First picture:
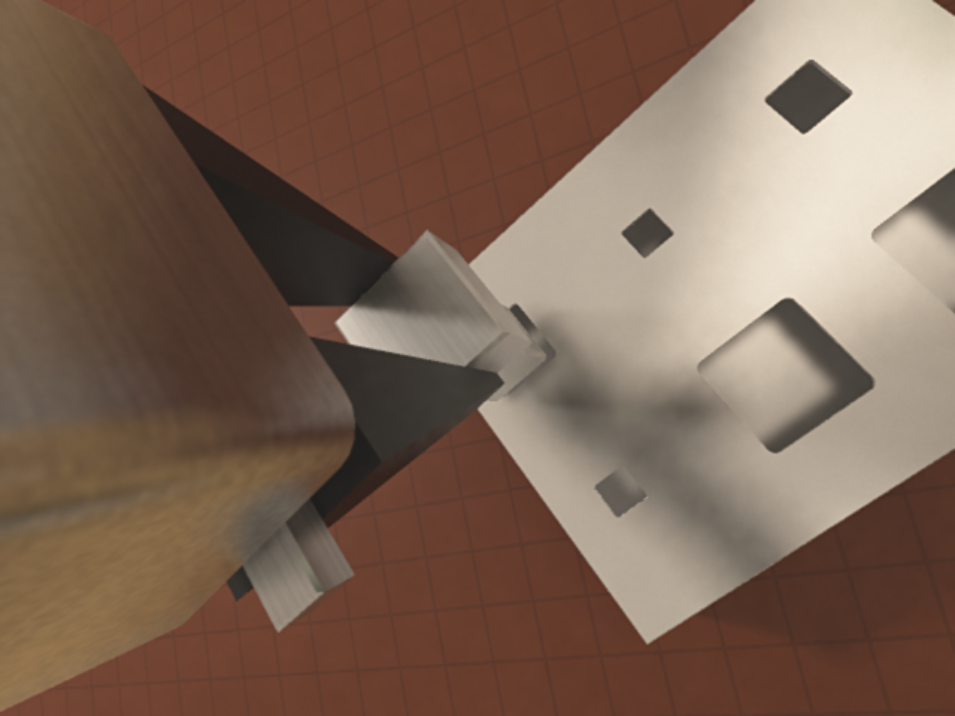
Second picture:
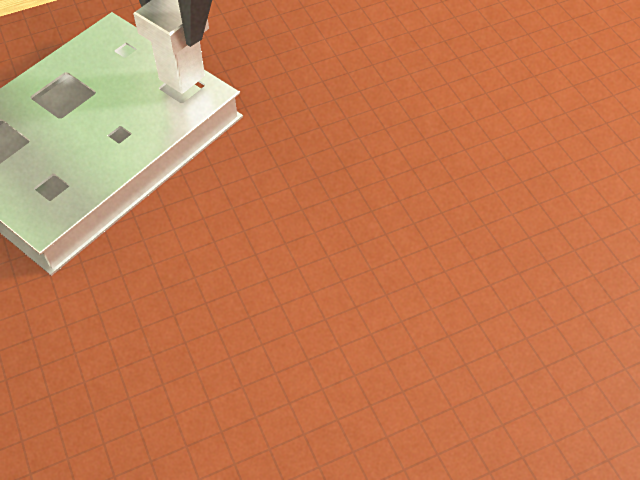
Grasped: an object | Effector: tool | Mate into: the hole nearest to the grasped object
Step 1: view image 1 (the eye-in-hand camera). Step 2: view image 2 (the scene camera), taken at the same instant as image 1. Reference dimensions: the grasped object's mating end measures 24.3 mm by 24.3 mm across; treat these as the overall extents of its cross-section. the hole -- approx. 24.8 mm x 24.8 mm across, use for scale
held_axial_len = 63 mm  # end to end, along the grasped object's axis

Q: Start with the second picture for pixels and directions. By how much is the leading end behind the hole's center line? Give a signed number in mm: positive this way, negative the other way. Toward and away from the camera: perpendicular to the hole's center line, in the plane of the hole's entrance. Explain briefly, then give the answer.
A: The second picture: leading end at [182, 78], hole at [182, 86]
The first picture: leading end at [501, 354], hole at [510, 349]
Let g be the gap along the axis, d the offset away from the second picture's camera, and s the offset to the right in the second picture
s ≈ 1.3 mm
In the second picture it looks 5.9 mm out along the axis: 0.72 g + 0.69 d = 5.9
In the first picture it looks 2.3 mm across the axis (down is positive): 0.94 d + 0.35 s = 2.3
Solving: g = 6.3 mm, d = 2.0 mm
So: 2.0
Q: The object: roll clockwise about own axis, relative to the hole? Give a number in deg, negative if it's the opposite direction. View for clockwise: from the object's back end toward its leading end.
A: -1
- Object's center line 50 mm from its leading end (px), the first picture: [437, 334]
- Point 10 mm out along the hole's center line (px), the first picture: [501, 347]
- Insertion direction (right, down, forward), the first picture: [0.36, 0.08, 0.93]
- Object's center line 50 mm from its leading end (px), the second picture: [172, 24]
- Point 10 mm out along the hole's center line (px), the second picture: [179, 76]
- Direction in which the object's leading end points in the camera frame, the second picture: [0.00, 0.57, 0.82]
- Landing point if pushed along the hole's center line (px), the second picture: [183, 84]
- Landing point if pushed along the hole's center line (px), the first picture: [506, 355]
